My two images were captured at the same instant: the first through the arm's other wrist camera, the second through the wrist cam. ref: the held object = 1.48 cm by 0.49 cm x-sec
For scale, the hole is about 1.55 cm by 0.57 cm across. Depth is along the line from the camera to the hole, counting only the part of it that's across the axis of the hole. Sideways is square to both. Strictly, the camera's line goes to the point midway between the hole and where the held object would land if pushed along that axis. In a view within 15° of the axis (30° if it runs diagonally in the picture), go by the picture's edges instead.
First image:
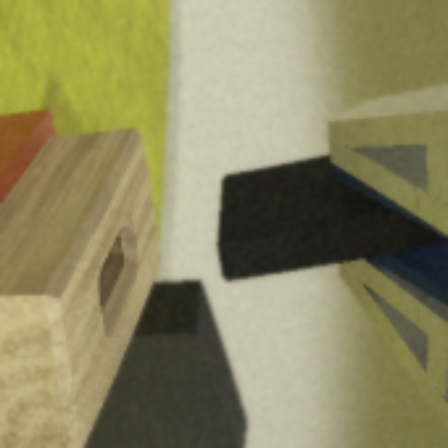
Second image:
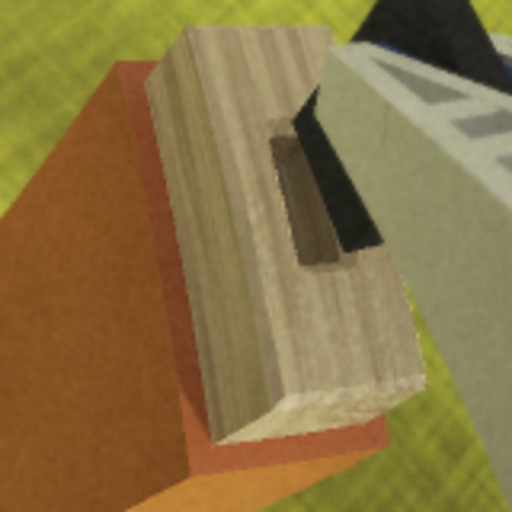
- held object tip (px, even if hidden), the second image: [334, 184]
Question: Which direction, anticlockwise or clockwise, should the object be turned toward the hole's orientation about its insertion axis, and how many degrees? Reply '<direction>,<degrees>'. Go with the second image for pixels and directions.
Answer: clockwise,5
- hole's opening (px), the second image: [311, 192]
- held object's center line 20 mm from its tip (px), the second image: [437, 56]
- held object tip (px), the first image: [222, 226]
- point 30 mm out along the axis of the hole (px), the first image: [369, 251]
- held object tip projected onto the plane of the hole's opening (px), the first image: [99, 236]
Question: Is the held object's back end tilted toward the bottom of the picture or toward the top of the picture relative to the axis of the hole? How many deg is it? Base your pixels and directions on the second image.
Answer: up, 5 degrees
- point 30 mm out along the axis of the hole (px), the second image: [466, 36]
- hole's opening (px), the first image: [120, 272]
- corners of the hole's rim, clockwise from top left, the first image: [130, 222], [136, 263], [108, 327], [101, 283]
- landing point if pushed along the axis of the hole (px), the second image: [265, 246]
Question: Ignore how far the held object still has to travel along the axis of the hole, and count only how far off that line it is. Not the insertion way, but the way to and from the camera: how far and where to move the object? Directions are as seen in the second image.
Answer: 9.7 mm farther from the camera
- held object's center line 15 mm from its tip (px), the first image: [356, 202]
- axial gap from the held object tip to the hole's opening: 14.1 mm
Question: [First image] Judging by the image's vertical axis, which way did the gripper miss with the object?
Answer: Up
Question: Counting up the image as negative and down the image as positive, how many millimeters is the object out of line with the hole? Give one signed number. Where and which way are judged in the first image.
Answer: -4.3 mm
